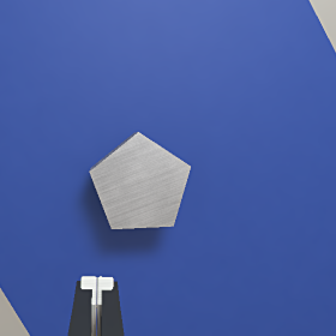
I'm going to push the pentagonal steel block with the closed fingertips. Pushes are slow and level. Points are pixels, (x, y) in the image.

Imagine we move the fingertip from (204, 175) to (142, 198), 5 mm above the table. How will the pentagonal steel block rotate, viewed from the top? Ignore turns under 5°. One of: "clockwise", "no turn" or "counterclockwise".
clockwise
